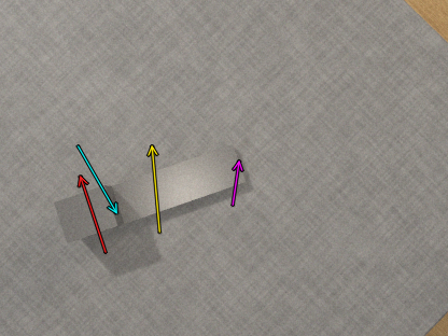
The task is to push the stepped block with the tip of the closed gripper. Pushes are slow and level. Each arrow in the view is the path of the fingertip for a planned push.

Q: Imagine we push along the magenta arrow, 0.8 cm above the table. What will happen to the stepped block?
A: It slides, and turns counterclockwise by about 10° (seen from above).
